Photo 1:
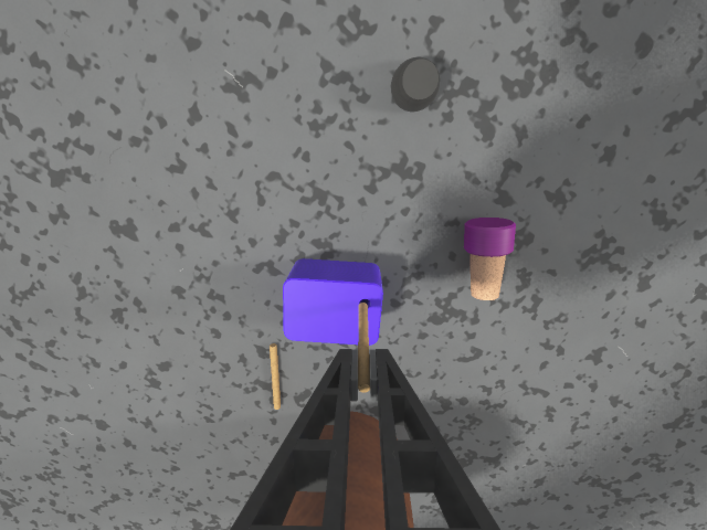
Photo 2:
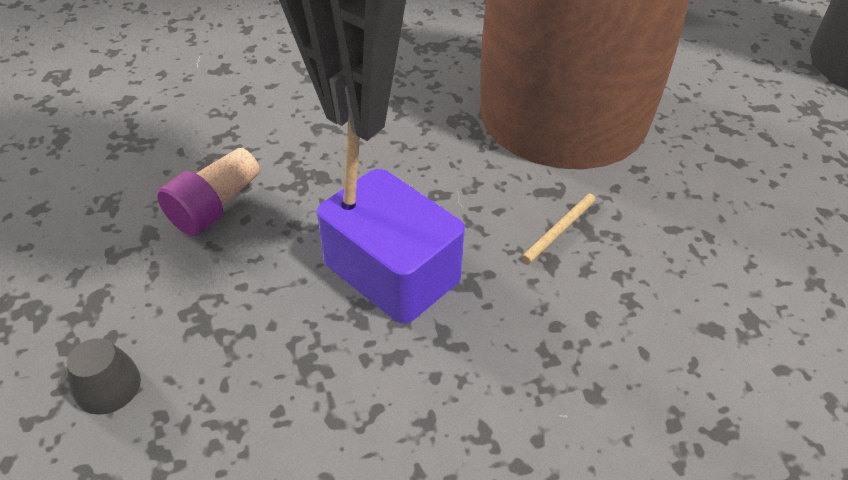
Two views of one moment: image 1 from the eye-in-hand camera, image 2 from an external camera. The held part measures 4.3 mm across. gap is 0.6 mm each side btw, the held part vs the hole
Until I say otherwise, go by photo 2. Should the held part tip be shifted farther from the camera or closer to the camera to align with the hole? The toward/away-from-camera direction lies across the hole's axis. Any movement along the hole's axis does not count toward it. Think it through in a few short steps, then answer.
Photo 2: tip at (349, 201), hole at (348, 204)
Photo 1: tip at (363, 305), hole at (364, 304)
Let g be the gap along the axis, d the offset away from photo 2's camera, and s the offset to the right in photo 2
s ≈ 0.4 mm
In photo 2 it looks 1.0 mm out along the axis: 0.72 g + 0.7 d = 1.0
In photo 1 it looks -0.9 mm across the axis (right is positive): 0.72 d - 0.69 s = -0.9
Solving: g = 2.2 mm, d = -0.9 mm
Answer: farther
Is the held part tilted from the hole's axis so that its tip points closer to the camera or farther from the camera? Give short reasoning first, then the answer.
If it were straight, the held part would be seen about 46° from end-on
It's seen about 53° from end-on
Its tail end leans 53 - 46 = 7° farther from the camera, so its tip points closer to the camera
Answer: closer
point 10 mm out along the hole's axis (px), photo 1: (365, 314)
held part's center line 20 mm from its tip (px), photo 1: (363, 335)
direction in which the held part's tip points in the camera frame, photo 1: [0.02, -0.50, 0.86]
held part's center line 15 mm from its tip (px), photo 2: (351, 167)
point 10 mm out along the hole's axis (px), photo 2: (346, 184)
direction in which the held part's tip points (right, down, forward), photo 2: [-0.12, 0.77, 0.63]
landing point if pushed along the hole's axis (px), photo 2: (349, 205)
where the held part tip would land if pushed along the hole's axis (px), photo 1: (363, 303)
